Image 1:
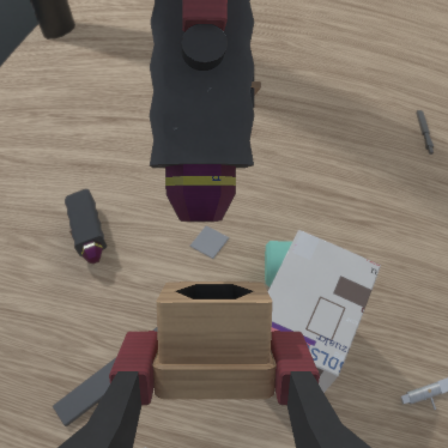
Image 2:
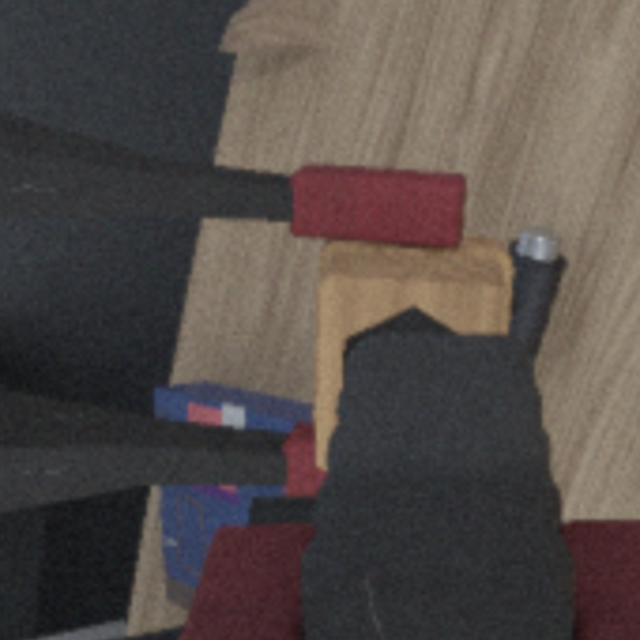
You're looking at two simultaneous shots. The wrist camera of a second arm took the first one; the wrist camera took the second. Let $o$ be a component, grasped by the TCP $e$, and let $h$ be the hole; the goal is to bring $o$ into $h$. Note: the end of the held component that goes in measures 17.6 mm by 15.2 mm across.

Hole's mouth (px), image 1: [214, 291]
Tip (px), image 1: [200, 220]
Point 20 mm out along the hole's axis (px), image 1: [214, 211]
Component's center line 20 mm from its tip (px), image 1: [200, 142]
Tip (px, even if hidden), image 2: [440, 400]
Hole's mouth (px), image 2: [409, 379]
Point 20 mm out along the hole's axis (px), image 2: [407, 432]
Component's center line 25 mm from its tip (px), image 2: [440, 479]
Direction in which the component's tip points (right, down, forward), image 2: [0.02, -0.46, 0.89]
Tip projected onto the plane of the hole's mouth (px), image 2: [439, 356]
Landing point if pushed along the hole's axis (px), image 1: [201, 287]
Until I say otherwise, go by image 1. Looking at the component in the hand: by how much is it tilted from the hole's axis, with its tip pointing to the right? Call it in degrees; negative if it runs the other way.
0
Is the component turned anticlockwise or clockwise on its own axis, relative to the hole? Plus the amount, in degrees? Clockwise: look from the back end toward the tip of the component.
4° anticlockwise
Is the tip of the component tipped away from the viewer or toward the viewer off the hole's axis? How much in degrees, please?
1° away
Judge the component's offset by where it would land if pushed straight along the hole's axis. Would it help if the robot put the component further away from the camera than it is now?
No
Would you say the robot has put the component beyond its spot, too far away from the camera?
Yes
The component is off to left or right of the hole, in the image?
Left
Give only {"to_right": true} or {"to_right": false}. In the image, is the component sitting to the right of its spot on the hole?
{"to_right": false}
